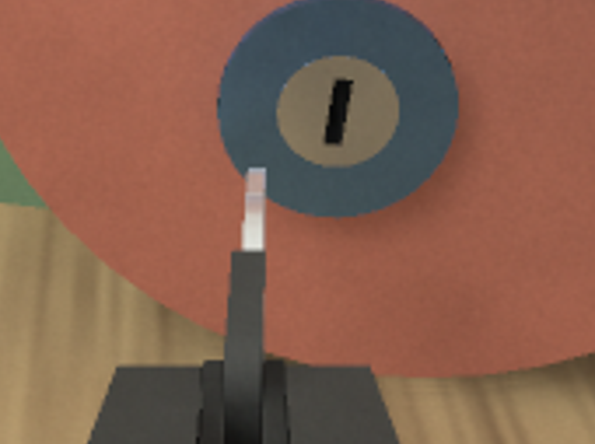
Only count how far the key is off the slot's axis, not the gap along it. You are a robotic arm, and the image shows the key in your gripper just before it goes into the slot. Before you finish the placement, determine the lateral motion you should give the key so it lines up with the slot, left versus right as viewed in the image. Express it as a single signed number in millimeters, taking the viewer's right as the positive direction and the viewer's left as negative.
+9.7 mm
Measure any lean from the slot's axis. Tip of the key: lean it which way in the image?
Left
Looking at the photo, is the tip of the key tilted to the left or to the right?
To the right.
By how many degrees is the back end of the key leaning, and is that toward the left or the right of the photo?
2°, toward the left.
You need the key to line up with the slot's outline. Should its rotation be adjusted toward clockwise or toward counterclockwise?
It should be adjusted toward clockwise.
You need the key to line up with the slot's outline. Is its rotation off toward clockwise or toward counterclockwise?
It's off toward counterclockwise.
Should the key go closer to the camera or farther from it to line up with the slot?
Closer
